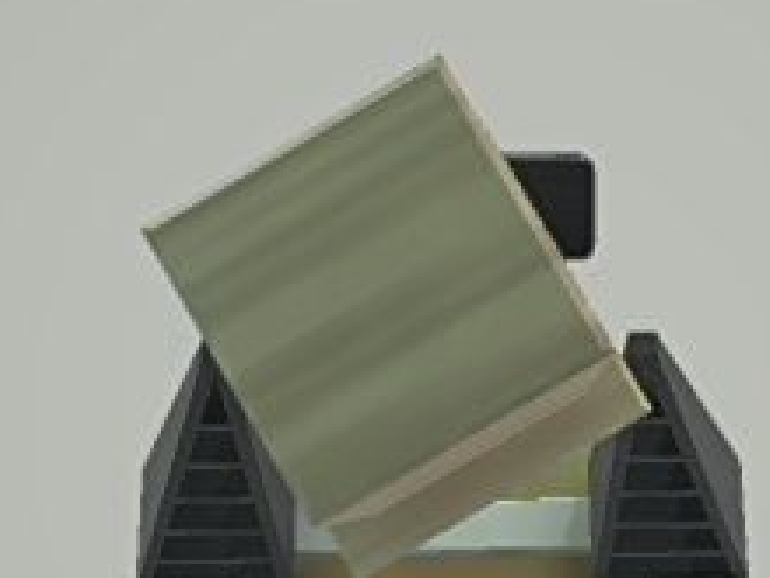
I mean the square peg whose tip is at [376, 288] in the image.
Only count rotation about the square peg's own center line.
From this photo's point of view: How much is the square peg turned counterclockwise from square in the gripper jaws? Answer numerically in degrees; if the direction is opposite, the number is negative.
+29

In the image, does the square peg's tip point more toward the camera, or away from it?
Toward
